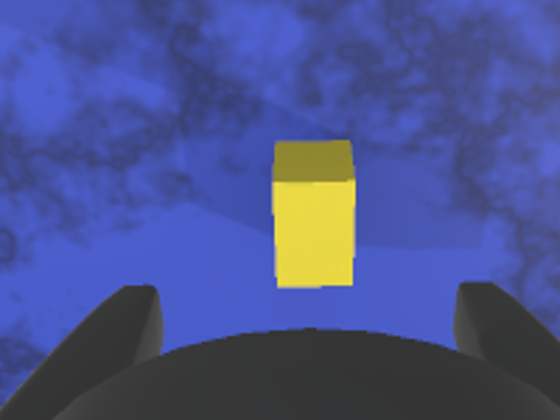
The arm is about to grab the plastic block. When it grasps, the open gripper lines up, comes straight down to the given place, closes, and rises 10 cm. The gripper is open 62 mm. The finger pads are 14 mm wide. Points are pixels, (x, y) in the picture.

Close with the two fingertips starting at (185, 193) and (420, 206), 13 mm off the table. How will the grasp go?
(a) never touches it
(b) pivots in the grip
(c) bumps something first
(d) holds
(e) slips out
d
